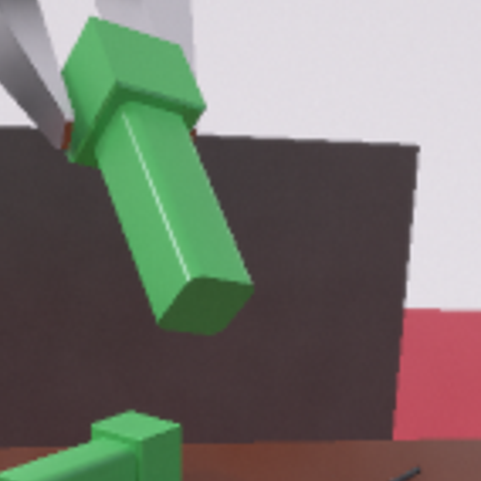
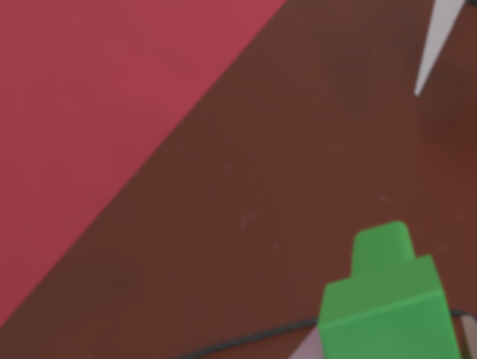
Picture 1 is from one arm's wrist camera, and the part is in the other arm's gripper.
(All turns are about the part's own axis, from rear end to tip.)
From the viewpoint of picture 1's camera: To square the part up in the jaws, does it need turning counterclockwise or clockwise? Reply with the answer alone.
counterclockwise
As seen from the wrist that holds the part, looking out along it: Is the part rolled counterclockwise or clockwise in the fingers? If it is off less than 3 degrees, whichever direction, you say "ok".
counterclockwise
